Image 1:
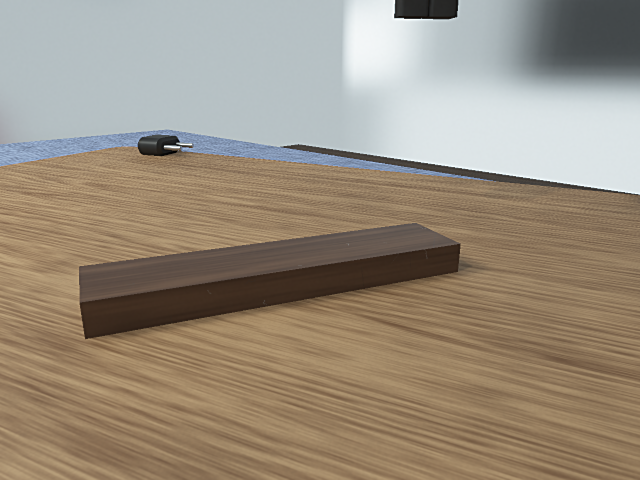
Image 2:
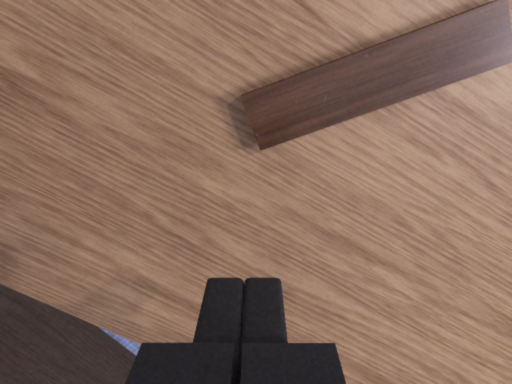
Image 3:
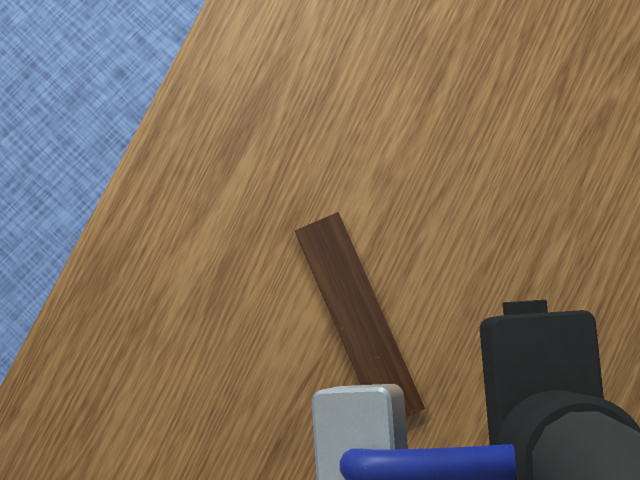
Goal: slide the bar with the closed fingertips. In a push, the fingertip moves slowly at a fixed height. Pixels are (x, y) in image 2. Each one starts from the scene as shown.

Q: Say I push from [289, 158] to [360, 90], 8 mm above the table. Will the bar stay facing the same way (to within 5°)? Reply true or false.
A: false

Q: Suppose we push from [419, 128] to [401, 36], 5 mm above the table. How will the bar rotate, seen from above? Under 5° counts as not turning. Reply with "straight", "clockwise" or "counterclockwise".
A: counterclockwise

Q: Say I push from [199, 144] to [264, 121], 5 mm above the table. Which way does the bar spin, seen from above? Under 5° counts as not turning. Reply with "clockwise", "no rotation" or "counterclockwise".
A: no rotation

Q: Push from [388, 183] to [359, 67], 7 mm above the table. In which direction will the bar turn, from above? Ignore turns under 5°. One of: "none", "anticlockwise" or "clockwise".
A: clockwise

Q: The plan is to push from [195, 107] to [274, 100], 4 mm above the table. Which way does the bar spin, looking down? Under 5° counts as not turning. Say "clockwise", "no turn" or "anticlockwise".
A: no turn
